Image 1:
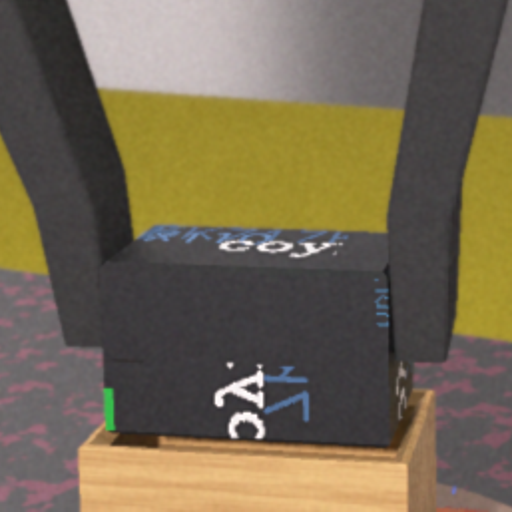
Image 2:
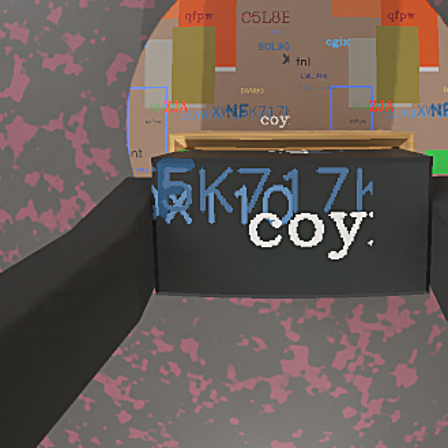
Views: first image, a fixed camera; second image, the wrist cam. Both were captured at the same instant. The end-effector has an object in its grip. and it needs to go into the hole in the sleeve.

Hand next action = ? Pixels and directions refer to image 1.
It's lined up and straight, so push it straight in.
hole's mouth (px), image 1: (265, 416)
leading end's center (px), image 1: (265, 412)
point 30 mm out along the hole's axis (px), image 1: (261, 257)
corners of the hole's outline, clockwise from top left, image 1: (155, 382), (415, 395), (391, 456), (103, 440)
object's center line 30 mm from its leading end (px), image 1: (261, 253)
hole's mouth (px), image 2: (292, 204)
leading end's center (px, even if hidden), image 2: (292, 204)
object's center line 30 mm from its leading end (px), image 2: (292, 230)
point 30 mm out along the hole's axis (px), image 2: (292, 229)
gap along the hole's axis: 0.7 mm
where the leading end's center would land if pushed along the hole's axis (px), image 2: (292, 204)
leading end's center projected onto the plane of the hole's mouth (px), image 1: (265, 416)
